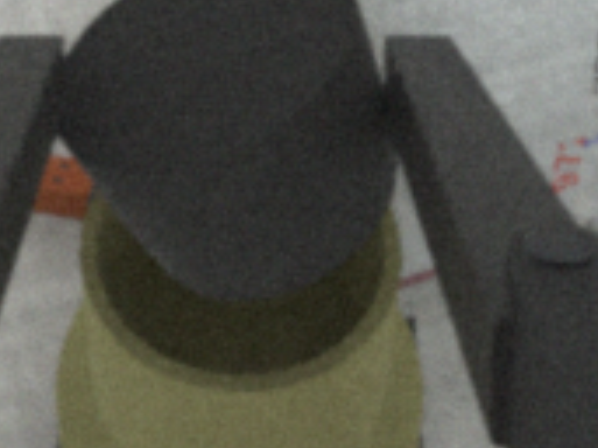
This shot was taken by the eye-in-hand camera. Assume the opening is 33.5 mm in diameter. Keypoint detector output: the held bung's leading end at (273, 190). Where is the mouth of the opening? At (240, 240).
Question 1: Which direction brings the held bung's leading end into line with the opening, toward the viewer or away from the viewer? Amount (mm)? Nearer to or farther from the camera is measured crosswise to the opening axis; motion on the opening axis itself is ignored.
1.6 mm toward
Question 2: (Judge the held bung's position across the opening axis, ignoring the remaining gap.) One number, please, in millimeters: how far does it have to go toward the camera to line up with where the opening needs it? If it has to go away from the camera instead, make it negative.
+1.6 mm
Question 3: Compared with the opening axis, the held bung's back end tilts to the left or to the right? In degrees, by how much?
22 degrees left
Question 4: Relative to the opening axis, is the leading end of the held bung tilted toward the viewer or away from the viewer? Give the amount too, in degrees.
6 degrees toward
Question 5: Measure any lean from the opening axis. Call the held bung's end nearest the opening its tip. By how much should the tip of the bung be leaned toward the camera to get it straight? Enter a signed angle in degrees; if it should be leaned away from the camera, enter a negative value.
-6°
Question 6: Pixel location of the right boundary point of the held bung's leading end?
(397, 159)
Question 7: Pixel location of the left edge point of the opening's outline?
(96, 235)
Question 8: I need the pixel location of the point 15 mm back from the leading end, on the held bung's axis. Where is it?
(225, 95)
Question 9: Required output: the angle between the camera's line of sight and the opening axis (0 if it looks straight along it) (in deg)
36
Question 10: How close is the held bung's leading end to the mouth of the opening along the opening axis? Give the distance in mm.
7.1 mm
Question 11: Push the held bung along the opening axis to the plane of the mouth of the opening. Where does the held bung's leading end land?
(272, 229)
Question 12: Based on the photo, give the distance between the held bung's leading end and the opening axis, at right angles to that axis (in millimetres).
4.0
